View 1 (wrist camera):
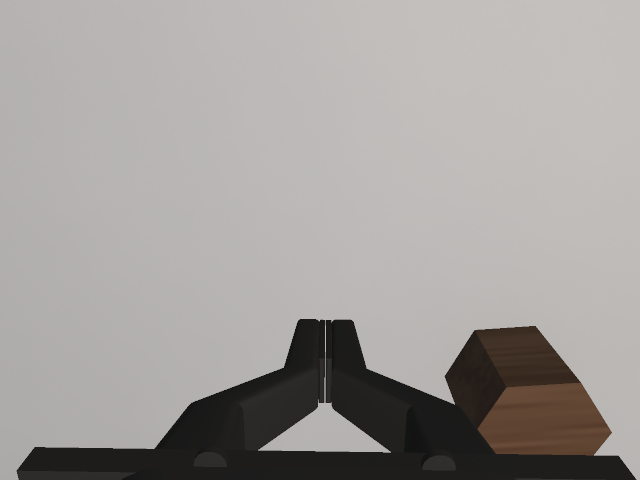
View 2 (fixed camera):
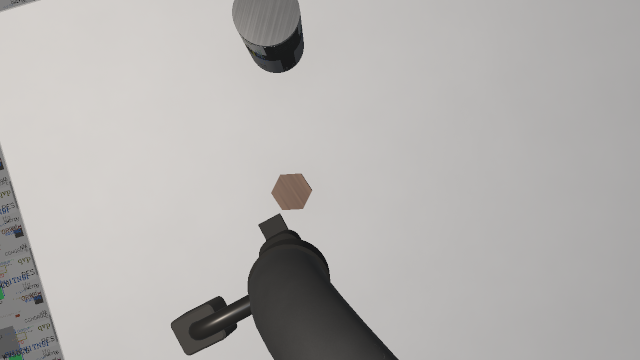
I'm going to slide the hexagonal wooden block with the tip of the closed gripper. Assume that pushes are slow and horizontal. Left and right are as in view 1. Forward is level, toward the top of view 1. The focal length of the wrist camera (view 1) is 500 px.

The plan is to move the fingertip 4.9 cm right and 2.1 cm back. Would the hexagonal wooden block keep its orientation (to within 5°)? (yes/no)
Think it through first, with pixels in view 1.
The push goes from (325, 339) to (501, 408).
In view 1, it goes mostly right.
The center of mass is at (519, 401). Projected to the push's height, it's at (531, 422).
The push's line passes through the center of mass.
Pushing right, through the center of mass, slides it with almost no turn.
Answer: yes

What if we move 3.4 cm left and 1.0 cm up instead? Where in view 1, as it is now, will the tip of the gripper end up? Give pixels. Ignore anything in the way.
(188, 358)
